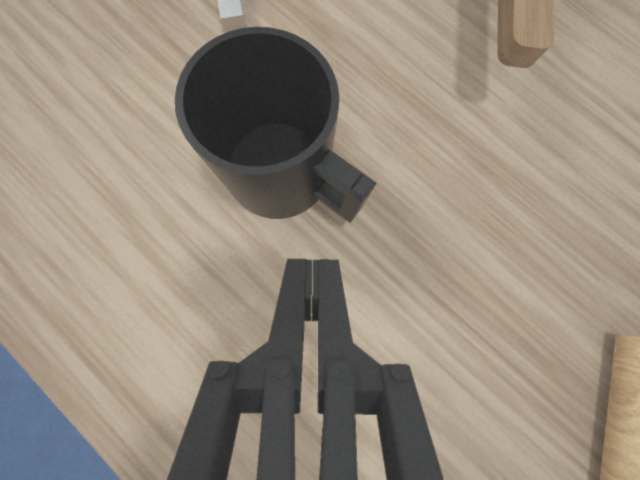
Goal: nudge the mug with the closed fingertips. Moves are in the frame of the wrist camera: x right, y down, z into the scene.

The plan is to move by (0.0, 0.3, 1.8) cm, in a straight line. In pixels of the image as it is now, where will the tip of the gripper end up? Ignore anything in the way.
(312, 273)

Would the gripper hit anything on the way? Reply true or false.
false
